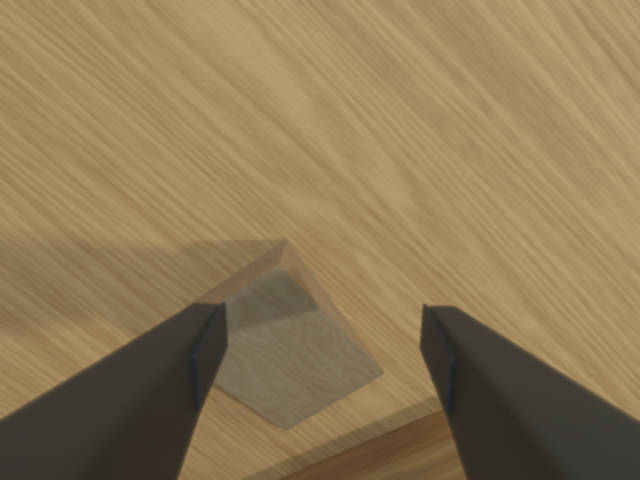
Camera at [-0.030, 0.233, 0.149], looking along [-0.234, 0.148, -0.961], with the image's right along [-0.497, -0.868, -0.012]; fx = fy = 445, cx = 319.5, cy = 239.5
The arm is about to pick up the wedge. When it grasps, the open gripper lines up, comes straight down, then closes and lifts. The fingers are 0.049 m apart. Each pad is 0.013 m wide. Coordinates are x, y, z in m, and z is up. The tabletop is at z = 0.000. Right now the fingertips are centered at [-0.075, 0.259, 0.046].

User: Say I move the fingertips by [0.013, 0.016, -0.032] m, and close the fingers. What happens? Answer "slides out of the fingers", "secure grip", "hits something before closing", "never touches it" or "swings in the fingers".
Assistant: slides out of the fingers

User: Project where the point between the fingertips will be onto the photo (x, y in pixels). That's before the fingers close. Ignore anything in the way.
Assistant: [259, 269]

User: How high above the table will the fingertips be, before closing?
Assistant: 0.015 m
